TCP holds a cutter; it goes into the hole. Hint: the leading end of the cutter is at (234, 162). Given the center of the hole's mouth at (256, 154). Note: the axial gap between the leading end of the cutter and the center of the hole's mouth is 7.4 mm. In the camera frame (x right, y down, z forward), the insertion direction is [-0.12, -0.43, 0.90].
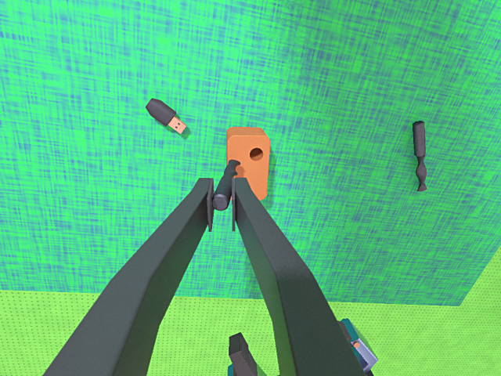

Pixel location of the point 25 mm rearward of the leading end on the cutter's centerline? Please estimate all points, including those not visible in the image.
(230, 173)
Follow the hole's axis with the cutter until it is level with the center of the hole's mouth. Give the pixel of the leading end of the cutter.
(234, 159)
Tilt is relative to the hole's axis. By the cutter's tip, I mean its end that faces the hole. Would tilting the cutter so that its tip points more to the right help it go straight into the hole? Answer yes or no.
no
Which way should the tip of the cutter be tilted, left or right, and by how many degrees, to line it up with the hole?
Left, 9 degrees
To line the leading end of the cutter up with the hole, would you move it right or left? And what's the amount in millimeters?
18.0 mm right
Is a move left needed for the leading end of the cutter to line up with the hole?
No
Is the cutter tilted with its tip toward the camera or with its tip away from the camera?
It's tilted 6° with its tip away from the camera.
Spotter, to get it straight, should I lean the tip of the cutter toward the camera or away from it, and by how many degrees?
Toward the camera, 6°
